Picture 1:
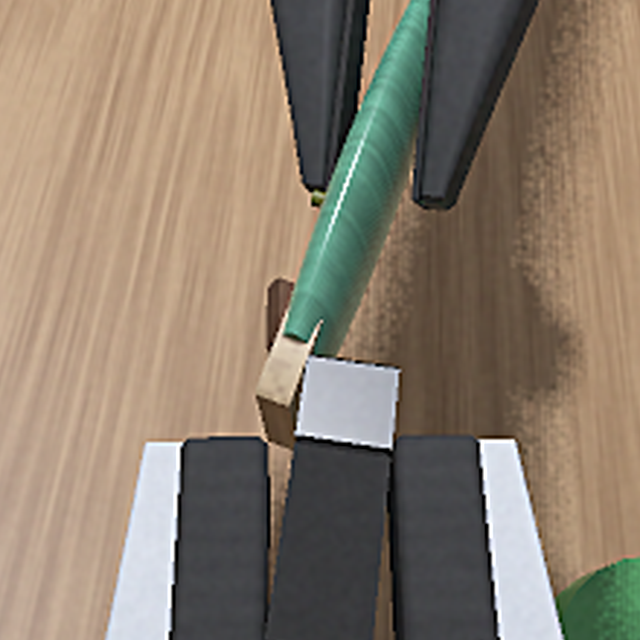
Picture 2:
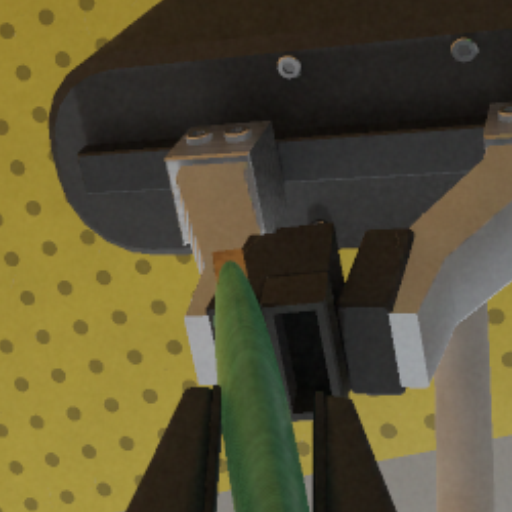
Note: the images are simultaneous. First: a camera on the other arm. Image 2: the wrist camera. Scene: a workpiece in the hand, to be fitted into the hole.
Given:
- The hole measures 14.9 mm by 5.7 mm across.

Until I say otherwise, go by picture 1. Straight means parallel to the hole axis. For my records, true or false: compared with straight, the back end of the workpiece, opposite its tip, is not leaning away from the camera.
True
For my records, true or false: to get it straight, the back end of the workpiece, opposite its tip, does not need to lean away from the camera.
False
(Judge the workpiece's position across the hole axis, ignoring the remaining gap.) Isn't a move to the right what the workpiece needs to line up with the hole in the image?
Yes
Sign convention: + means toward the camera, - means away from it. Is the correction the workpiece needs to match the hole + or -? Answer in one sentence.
The correction is +.
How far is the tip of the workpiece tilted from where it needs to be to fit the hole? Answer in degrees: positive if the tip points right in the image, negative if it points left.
-12°
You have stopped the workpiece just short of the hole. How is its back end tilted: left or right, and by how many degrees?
Right, 12°
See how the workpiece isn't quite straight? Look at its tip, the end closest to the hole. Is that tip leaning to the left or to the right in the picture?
Left
